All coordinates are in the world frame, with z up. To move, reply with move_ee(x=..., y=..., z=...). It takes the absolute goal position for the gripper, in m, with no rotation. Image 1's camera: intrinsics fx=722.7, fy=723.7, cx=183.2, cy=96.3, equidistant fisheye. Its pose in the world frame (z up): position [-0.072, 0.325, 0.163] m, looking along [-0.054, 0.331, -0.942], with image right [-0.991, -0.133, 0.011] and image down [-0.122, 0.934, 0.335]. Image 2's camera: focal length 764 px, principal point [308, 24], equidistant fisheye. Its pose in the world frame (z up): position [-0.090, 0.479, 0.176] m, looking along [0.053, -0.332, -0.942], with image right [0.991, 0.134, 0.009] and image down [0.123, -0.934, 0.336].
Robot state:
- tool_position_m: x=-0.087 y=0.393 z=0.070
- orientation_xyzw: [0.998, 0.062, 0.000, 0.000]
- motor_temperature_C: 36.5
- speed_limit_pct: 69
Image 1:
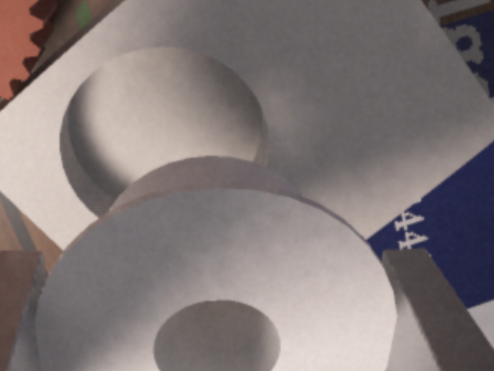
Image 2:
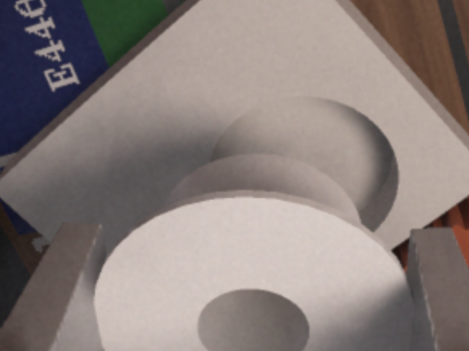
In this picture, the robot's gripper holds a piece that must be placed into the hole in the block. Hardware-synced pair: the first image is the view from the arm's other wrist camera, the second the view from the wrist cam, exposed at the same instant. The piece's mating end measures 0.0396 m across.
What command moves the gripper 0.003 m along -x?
move_ee(x=-0.090, y=0.393, z=0.070)
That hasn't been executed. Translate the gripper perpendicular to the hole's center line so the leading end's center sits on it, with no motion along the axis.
move_ee(x=-0.078, y=0.388, z=0.070)
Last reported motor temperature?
36.5 C
